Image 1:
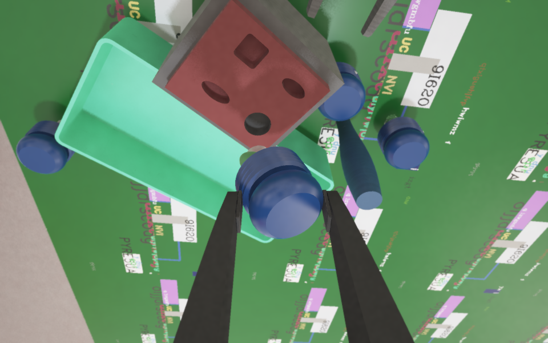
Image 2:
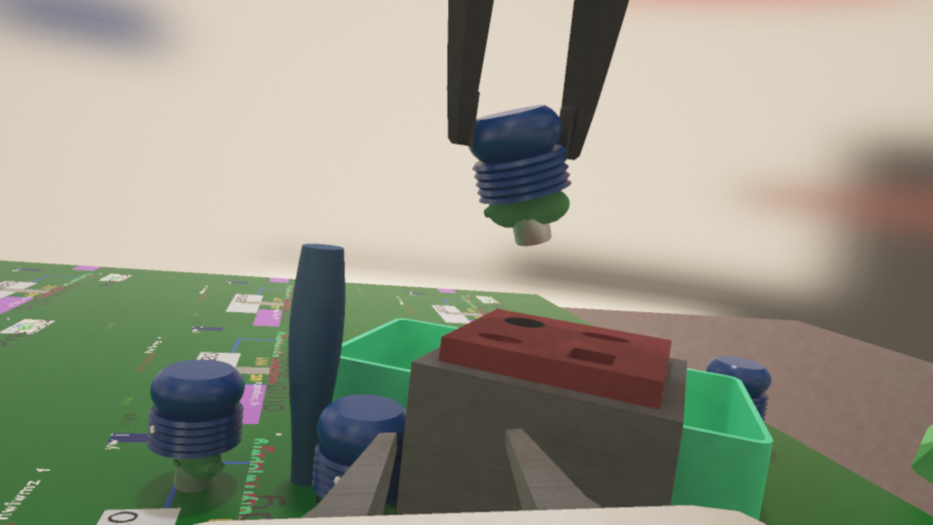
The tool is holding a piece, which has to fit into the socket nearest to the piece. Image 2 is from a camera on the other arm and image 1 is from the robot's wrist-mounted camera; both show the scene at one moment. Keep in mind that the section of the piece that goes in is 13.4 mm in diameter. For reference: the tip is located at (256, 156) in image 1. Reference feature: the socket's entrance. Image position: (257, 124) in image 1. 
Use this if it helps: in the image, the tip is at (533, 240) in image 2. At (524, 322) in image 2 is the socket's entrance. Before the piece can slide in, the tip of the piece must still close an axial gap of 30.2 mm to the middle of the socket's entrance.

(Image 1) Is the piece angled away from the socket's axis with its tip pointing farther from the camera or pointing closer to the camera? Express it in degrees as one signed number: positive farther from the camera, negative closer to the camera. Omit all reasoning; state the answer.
3

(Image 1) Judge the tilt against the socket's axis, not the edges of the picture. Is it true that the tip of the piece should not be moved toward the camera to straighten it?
No

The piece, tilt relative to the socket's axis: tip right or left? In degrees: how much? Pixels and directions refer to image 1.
left, 20°

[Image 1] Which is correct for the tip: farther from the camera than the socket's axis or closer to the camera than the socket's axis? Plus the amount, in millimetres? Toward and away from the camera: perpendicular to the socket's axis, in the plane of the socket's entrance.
farther, 0.4 mm
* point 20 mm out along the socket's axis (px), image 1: (256, 144)
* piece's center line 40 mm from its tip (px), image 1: (287, 206)
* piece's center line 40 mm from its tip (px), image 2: (513, 129)
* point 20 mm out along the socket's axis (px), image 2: (531, 268)
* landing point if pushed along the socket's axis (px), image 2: (523, 322)
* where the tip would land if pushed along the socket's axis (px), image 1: (257, 124)

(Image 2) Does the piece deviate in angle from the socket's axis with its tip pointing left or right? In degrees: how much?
right, 17°

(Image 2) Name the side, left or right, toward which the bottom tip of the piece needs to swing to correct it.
left
